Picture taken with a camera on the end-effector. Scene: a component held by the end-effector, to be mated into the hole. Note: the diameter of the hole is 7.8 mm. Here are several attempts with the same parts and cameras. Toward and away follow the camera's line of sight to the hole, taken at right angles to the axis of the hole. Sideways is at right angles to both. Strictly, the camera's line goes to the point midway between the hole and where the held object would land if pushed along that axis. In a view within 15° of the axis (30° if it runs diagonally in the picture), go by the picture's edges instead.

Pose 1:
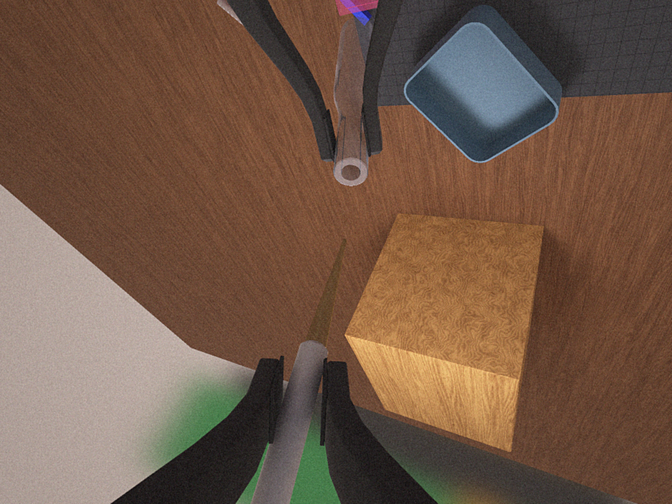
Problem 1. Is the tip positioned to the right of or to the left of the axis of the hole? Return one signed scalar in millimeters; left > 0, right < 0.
1
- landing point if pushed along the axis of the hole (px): (349, 167)
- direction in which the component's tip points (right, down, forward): [0.22, -0.74, 0.63]

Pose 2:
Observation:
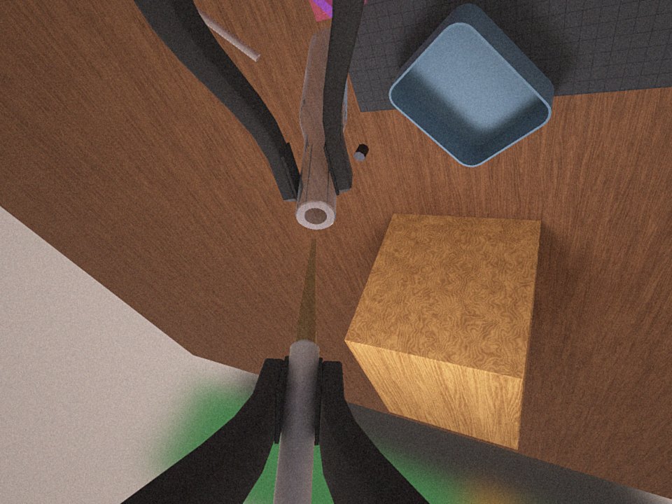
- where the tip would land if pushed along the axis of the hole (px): (315, 220)
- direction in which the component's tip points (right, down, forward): [0.02, -0.74, 0.67]

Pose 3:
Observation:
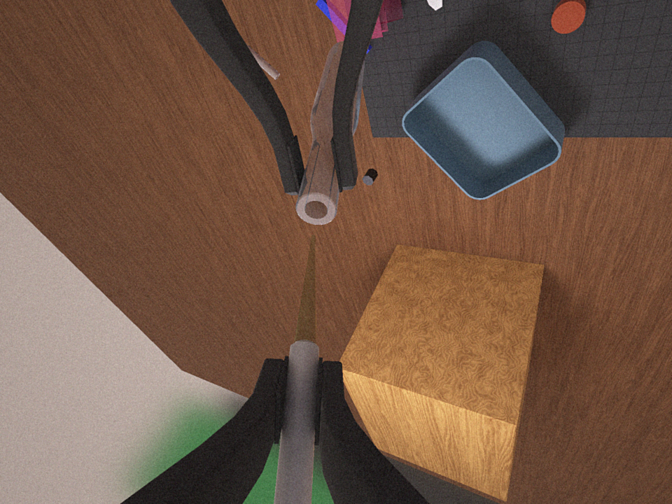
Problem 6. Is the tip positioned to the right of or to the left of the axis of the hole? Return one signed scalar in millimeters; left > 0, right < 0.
-1
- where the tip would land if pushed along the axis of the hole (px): (316, 221)
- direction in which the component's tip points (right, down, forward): [0.02, -0.76, 0.65]

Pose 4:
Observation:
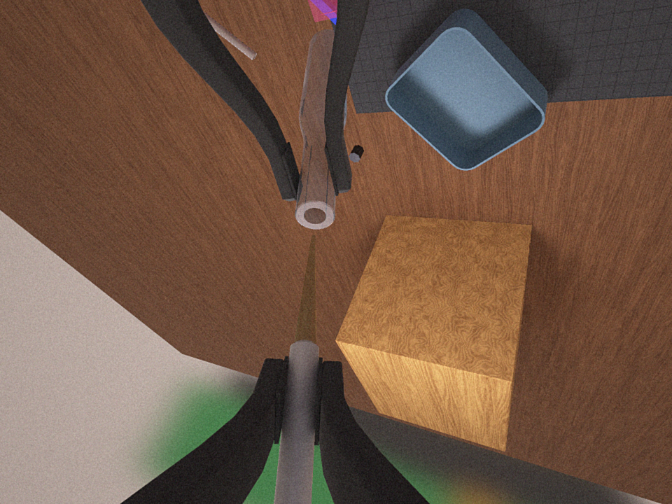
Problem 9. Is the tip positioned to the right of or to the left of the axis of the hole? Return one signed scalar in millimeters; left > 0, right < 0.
0
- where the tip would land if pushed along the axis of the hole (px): (315, 216)
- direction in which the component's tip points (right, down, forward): [0.02, -0.76, 0.65]

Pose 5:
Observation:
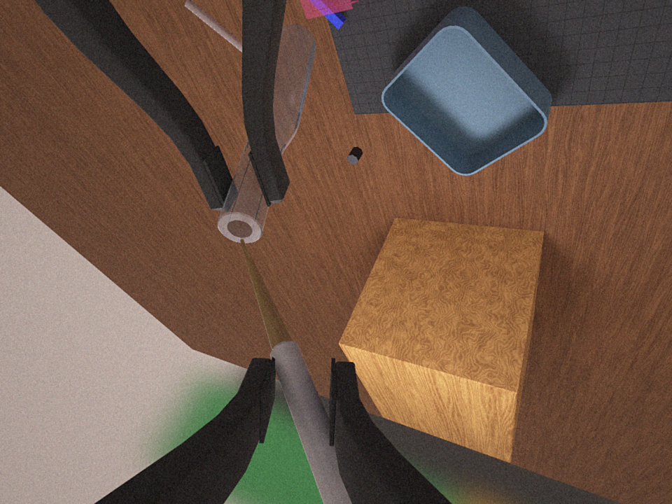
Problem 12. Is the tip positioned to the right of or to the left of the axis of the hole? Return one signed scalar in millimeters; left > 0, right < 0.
-2
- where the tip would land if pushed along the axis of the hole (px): (242, 239)
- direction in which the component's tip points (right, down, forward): [-0.41, -0.73, 0.55]

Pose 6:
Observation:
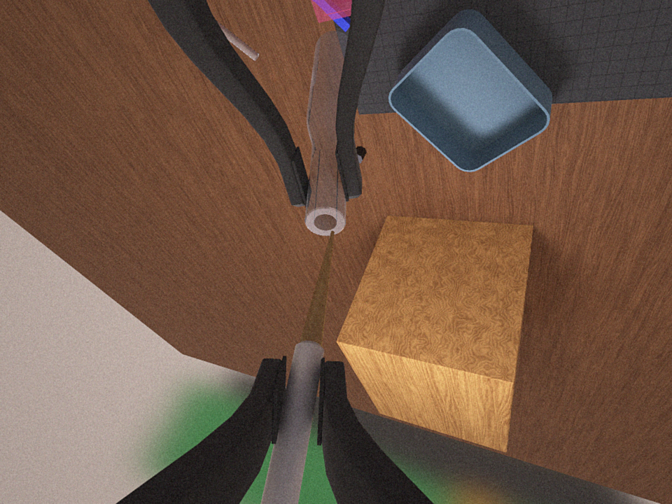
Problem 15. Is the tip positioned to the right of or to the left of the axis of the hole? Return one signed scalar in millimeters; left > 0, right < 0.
-3
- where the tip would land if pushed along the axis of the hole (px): (333, 217)
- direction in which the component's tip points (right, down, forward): [0.15, -0.80, 0.59]

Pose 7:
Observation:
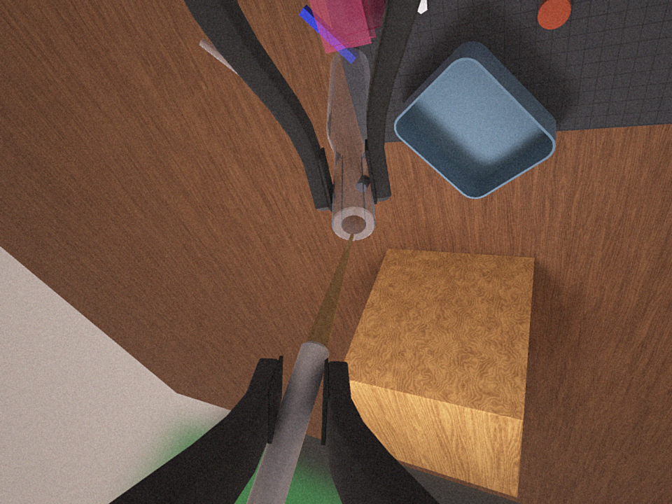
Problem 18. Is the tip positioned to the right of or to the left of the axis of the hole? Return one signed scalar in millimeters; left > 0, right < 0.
0
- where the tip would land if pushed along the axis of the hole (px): (352, 234)
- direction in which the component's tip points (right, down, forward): [0.27, -0.77, 0.57]
